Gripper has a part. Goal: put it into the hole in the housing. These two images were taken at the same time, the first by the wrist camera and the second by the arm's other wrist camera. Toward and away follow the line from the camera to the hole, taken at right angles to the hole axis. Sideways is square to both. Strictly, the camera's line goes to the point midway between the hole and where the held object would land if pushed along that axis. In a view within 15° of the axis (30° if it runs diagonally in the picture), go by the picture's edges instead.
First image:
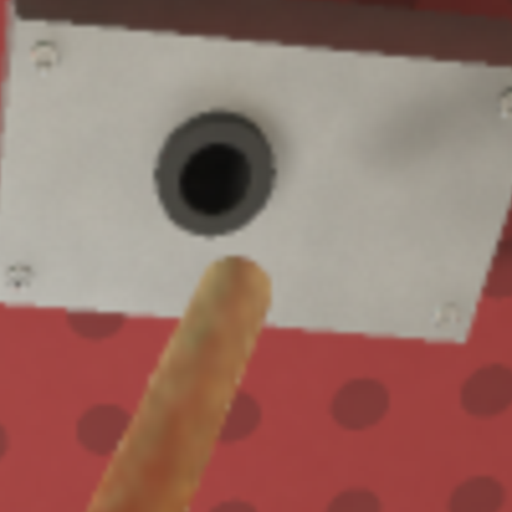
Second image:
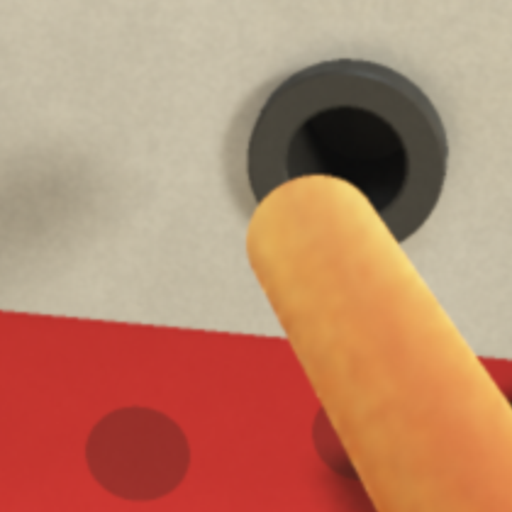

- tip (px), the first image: (235, 292)
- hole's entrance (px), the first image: (216, 180)
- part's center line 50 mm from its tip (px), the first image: (167, 445)
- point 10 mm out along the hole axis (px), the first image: (222, 203)
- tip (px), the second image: (312, 238)
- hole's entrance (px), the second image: (346, 165)
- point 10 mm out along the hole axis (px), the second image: (336, 197)
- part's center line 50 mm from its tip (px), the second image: (451, 469)
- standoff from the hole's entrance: 35 mm
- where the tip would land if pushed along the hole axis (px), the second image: (349, 124)
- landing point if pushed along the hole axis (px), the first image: (211, 206)

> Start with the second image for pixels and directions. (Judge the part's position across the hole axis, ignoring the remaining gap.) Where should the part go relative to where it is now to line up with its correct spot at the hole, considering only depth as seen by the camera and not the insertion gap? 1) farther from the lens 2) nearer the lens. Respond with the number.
1

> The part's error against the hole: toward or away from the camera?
Toward

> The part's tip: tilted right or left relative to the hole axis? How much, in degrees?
left, 17°

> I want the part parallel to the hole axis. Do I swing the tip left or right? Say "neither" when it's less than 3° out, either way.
right
